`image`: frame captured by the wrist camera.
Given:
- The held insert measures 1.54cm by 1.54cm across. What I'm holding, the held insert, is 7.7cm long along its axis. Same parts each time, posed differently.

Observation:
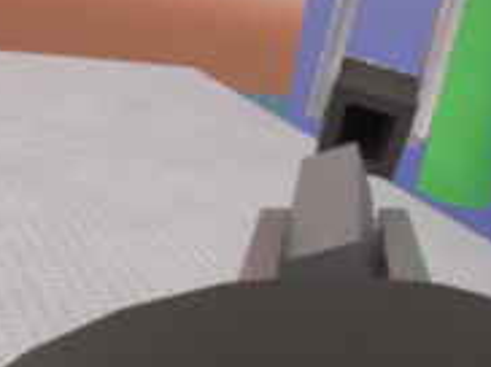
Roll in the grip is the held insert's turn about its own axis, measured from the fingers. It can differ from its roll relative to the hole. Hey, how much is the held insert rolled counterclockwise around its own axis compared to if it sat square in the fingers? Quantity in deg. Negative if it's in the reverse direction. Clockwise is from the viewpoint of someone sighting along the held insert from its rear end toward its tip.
+17.2
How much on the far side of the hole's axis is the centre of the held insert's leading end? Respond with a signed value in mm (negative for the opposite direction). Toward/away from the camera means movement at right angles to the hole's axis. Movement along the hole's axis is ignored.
-0.7
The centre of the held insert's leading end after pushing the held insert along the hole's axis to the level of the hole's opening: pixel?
(343, 129)

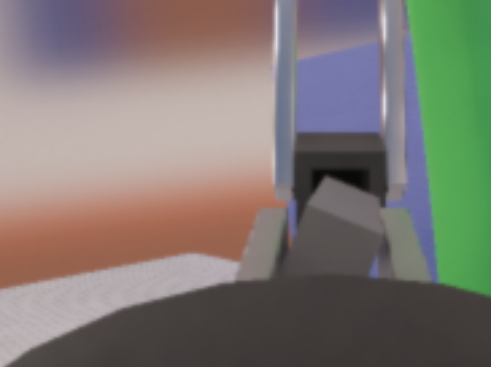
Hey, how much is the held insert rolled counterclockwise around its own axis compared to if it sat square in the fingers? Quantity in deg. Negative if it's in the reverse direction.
-21.8
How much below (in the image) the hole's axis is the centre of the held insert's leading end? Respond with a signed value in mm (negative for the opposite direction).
+2.0
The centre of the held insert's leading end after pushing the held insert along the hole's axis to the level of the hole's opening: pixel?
(340, 202)

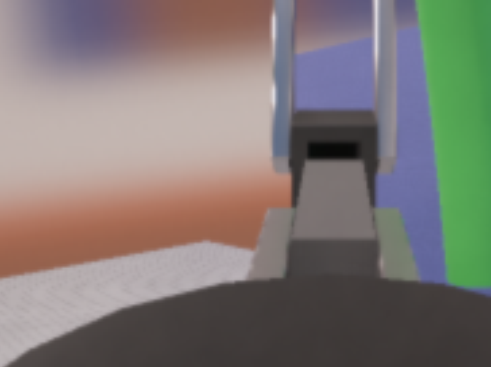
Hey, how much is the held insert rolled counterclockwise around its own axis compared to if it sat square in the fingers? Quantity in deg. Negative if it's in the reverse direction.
0.0
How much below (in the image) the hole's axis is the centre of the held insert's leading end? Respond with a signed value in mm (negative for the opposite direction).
0.0
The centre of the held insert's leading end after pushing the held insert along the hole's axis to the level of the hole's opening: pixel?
(333, 167)

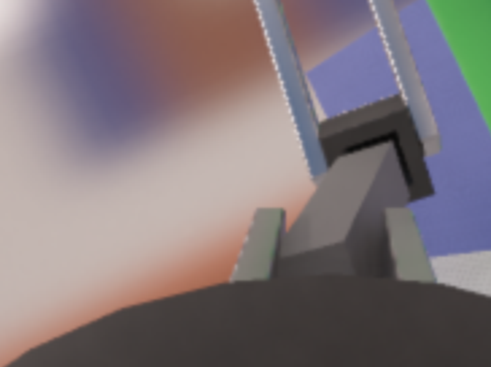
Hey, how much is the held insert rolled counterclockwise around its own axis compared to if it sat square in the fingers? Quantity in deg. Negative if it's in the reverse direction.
+19.8
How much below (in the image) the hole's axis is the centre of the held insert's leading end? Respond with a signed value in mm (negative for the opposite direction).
+0.5
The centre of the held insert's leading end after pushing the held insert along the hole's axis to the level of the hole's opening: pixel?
(371, 168)
